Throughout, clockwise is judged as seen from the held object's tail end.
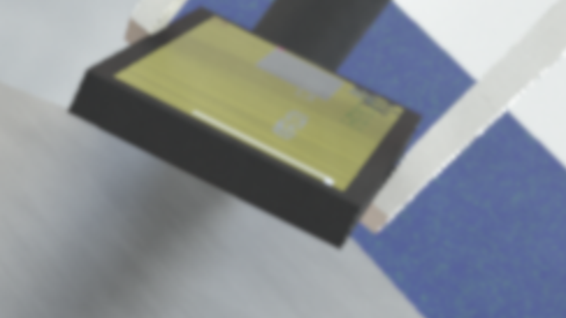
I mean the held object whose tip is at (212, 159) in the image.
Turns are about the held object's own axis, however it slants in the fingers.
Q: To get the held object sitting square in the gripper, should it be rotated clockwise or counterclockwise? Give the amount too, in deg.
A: 11.2 deg counterclockwise
